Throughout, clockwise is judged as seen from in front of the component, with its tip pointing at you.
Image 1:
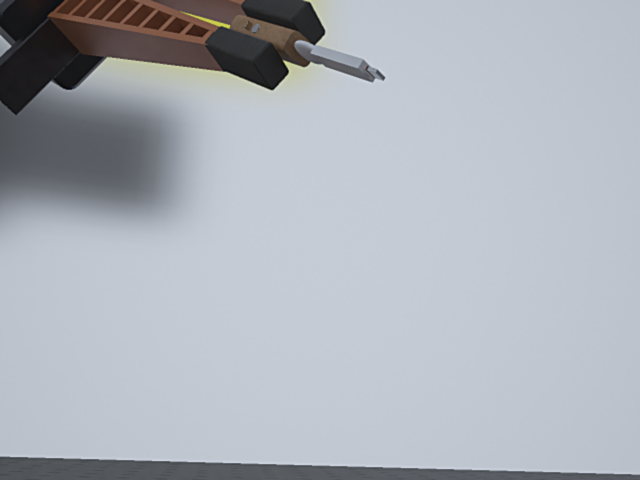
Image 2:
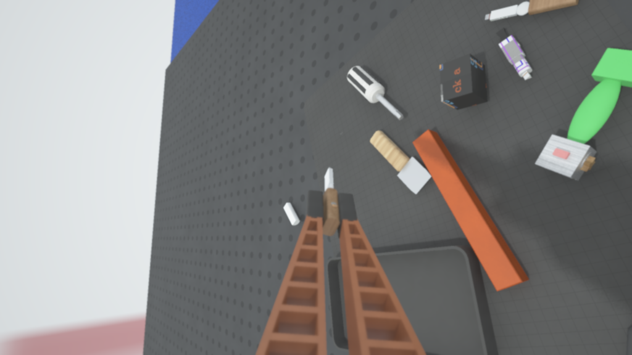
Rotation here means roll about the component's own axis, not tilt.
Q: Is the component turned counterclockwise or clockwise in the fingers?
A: counterclockwise

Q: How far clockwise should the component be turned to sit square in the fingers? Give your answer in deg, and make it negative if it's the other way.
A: 15
